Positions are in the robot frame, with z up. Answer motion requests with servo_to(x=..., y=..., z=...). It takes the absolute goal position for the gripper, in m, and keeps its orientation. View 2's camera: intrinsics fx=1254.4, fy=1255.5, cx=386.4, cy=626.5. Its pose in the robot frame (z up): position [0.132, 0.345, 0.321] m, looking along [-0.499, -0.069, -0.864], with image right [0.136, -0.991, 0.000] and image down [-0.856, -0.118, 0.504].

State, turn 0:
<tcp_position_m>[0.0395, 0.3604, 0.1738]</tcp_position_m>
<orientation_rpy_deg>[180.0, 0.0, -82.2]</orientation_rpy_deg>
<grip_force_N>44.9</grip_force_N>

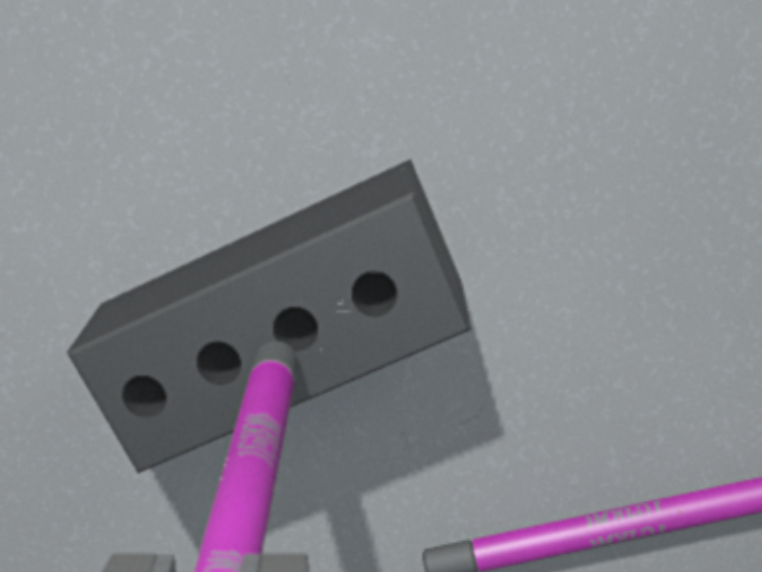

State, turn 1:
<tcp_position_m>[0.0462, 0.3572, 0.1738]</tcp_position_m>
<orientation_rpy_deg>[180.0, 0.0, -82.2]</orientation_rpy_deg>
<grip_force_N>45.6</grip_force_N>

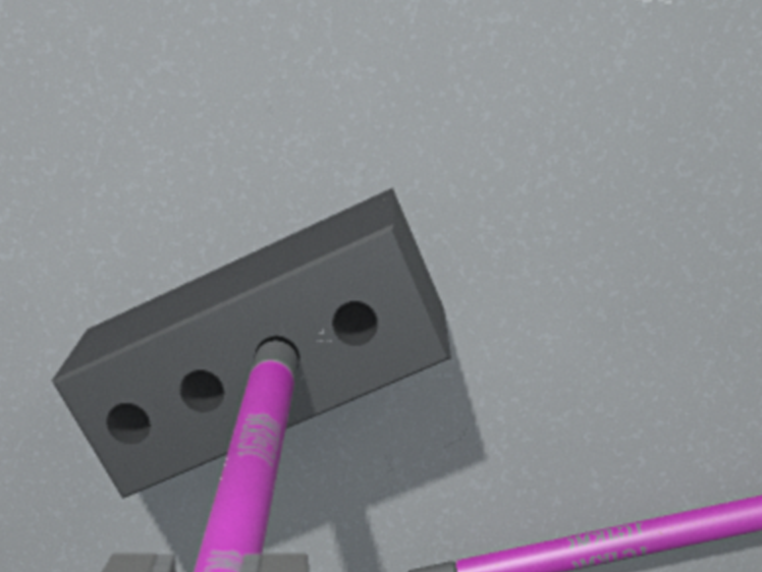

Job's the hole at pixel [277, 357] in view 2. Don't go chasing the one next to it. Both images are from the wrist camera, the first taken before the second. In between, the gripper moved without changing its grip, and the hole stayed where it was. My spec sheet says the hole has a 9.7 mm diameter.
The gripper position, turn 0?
[0.0395, 0.3604, 0.1738]
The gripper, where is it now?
[0.0462, 0.3572, 0.1738]
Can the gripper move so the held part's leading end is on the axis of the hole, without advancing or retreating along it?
servo_to(x=0.0462, y=0.3572, z=0.1738)
